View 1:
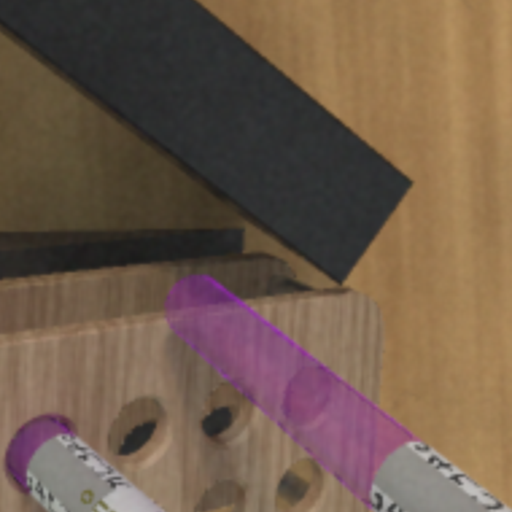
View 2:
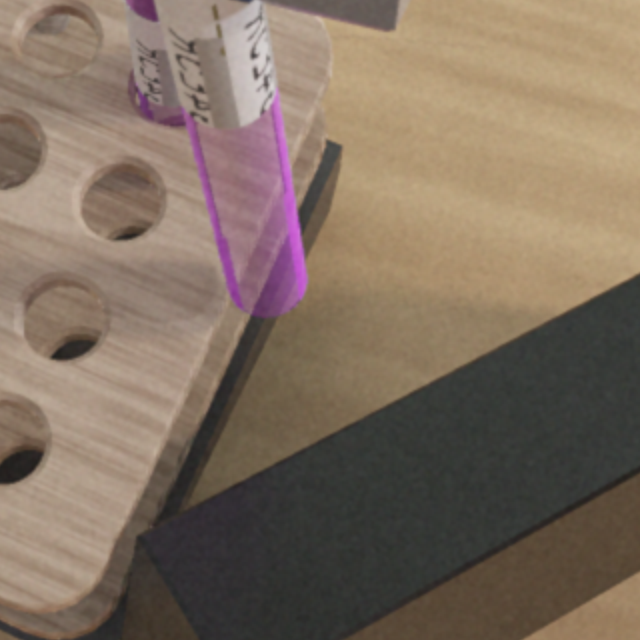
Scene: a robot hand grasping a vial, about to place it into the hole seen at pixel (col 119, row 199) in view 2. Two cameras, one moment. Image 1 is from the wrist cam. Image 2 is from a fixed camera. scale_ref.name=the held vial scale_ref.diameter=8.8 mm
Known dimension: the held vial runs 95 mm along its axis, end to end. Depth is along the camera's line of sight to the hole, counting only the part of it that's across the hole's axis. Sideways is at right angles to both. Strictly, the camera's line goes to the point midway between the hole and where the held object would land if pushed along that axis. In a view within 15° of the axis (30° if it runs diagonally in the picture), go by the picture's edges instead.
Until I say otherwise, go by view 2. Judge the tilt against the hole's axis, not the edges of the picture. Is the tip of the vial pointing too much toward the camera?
Yes

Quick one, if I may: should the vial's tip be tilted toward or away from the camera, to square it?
Away

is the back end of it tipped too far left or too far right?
left

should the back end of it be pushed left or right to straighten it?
right

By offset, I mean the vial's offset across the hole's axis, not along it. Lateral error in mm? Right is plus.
16 mm

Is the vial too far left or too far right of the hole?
right

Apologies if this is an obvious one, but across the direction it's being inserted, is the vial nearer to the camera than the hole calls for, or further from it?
nearer

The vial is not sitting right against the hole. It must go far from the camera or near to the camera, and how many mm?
Far from the camera, by 13 mm.
